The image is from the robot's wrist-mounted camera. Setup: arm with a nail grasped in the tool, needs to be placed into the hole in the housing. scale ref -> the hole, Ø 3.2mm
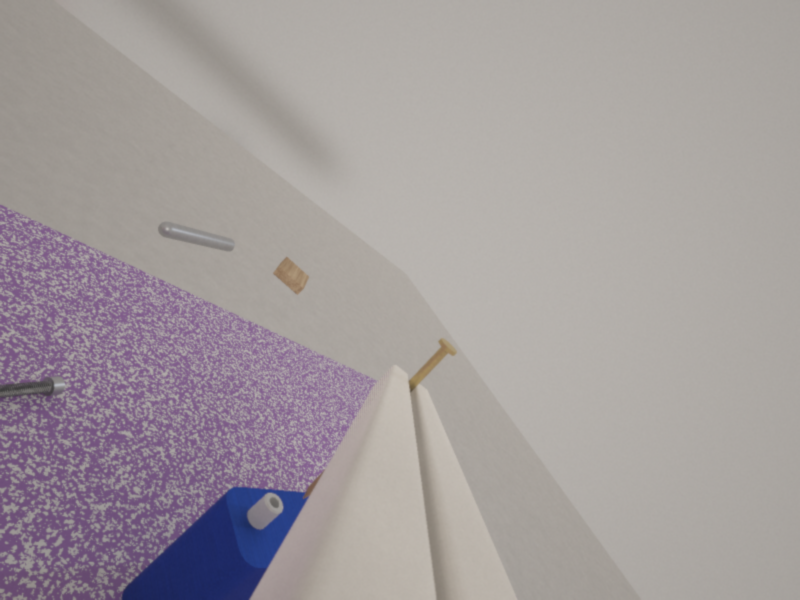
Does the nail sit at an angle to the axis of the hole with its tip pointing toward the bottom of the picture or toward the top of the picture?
down

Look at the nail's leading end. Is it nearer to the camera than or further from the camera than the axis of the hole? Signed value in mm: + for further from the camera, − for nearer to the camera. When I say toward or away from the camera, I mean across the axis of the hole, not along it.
-3.6

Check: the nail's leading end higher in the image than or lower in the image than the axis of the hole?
lower

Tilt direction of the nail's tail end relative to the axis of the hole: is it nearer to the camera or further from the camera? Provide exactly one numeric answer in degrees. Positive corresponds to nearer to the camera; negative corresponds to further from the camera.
1

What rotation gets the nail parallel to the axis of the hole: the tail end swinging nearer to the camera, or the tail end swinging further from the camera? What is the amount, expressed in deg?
further, 1 degree

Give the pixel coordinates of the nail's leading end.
(303, 498)

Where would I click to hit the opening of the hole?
(274, 502)

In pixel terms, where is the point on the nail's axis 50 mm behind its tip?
(439, 355)

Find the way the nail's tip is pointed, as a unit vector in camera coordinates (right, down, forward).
[-0.66, 0.73, 0.20]

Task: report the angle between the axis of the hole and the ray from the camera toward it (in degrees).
54 degrees

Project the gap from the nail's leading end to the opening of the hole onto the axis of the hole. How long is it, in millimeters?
9.4 mm

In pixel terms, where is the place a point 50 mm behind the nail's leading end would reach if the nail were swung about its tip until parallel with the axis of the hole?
(451, 365)

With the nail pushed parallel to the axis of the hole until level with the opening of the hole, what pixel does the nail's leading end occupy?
(277, 521)
